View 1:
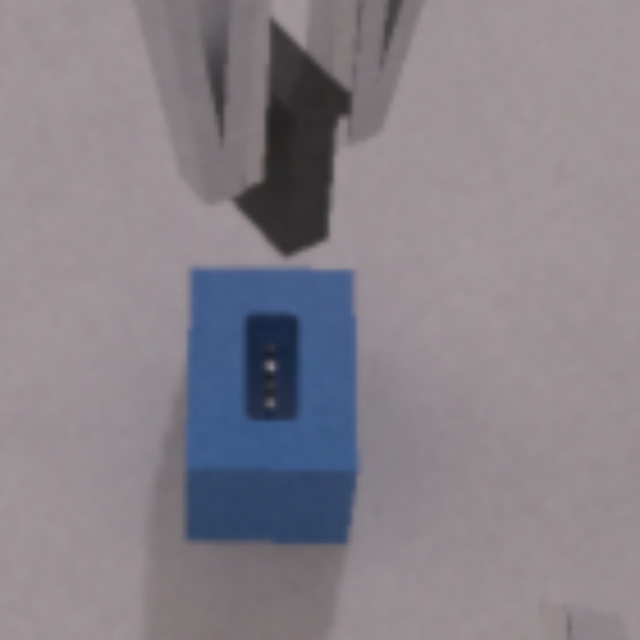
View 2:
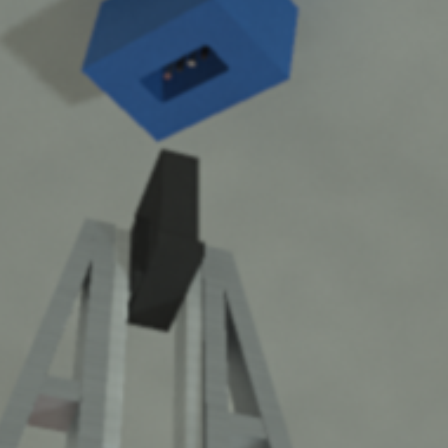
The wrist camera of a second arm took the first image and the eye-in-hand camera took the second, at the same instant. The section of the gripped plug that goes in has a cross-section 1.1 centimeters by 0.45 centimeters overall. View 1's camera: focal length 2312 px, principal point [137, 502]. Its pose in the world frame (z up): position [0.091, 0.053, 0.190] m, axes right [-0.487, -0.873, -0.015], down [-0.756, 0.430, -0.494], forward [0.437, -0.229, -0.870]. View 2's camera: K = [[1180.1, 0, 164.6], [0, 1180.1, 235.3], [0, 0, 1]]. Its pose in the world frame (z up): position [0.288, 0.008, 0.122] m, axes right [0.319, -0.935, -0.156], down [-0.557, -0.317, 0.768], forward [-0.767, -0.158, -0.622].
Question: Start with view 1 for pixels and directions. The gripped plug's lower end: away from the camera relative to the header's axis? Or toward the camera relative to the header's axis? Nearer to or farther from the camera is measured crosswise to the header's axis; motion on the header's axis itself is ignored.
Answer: away
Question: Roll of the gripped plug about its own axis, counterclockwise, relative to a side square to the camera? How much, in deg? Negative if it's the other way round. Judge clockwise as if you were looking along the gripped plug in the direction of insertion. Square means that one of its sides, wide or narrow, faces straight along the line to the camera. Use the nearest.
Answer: 36
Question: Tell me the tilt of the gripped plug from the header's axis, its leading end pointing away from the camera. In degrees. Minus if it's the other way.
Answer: -10
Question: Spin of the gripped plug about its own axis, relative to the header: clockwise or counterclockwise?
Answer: counterclockwise
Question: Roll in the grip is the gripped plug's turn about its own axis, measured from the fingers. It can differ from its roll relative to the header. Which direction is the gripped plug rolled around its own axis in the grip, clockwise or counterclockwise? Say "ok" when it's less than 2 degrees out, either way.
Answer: ok
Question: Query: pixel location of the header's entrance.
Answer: [271, 366]
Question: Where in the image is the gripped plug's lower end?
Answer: [270, 212]
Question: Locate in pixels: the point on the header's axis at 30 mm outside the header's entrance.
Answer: [285, 160]
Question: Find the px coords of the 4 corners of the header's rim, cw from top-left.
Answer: [245, 313], [299, 314], [299, 420], [244, 419]
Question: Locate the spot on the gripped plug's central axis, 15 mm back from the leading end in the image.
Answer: [278, 72]
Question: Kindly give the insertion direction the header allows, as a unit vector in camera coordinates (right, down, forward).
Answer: [0.01, 0.49, 0.87]
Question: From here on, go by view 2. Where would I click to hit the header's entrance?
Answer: [183, 74]
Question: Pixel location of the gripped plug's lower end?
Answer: [166, 186]
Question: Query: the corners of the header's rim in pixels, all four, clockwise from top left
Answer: [137, 80], [206, 43], [231, 69], [162, 104]
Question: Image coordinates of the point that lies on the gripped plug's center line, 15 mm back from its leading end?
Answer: [163, 282]
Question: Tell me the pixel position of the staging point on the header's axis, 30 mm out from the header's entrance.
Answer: [143, 260]
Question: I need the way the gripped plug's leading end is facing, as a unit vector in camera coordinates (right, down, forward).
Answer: [0.02, -0.70, 0.71]
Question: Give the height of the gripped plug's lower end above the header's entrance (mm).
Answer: 20.5 mm
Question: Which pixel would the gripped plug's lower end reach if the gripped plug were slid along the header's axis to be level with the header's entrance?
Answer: [191, 64]
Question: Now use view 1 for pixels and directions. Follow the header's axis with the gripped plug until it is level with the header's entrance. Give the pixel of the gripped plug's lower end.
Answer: [262, 347]
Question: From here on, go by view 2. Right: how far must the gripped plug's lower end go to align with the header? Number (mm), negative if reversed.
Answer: -0.7
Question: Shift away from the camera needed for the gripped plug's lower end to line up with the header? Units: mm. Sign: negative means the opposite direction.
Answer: 2.0
